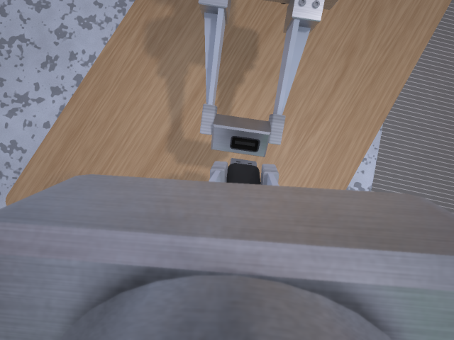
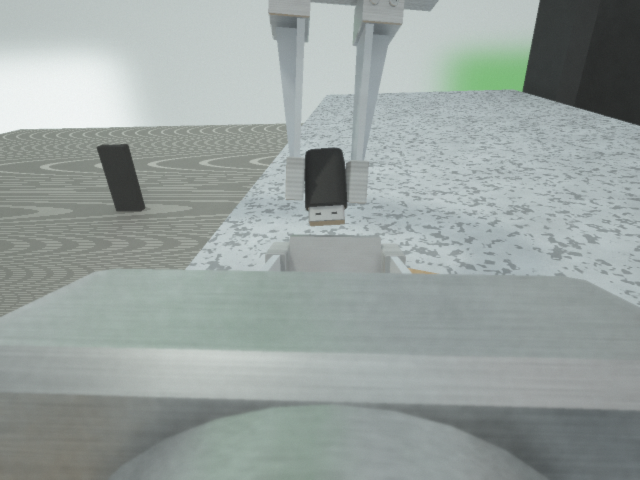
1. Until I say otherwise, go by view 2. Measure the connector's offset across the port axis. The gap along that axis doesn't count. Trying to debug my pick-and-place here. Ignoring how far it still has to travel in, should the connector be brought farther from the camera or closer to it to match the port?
Closer
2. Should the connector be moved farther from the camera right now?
No
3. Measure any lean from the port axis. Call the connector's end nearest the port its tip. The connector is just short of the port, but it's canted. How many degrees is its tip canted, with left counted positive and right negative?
-4°
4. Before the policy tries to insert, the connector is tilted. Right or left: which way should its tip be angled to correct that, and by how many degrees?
Left, 4 degrees
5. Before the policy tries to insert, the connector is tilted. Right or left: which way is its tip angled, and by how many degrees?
Right, 4 degrees
